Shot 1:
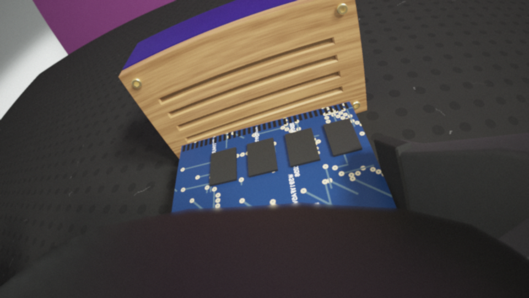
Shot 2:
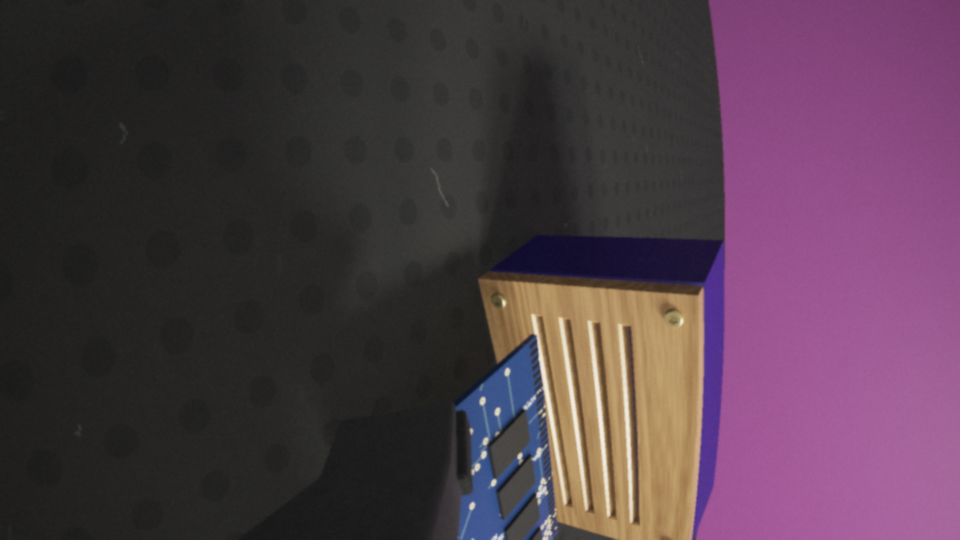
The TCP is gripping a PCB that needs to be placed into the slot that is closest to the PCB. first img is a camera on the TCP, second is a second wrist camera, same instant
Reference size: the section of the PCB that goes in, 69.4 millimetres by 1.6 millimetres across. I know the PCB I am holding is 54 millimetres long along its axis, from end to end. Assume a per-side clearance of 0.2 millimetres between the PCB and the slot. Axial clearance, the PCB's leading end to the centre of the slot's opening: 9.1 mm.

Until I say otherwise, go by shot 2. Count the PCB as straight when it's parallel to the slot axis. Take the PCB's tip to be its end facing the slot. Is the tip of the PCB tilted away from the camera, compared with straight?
Yes
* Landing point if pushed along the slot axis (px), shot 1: (259, 110)
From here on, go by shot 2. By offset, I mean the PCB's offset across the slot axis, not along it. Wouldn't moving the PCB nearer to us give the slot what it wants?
No
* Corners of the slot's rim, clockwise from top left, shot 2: (534, 320), (541, 321), (570, 504), (565, 502)
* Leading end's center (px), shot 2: (547, 447)
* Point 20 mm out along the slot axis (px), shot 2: (519, 472)
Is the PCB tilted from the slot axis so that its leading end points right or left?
Right
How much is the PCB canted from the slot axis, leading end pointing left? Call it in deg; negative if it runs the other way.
-2
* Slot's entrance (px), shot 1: (261, 114)
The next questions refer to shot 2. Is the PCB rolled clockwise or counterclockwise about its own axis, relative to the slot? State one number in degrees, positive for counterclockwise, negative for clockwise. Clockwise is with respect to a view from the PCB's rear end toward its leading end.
-1
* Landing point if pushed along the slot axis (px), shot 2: (563, 426)
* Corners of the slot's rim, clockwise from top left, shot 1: (188, 137), (338, 88), (339, 92), (190, 140)
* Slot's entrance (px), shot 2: (555, 425)
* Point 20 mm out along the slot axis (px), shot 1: (268, 148)
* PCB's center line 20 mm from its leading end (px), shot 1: (267, 164)
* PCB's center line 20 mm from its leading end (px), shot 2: (506, 496)
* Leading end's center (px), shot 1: (262, 124)
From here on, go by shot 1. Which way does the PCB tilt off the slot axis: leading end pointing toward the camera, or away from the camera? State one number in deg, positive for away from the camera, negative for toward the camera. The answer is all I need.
-1
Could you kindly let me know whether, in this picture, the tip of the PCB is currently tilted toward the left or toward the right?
The tip is tilted toward the right.
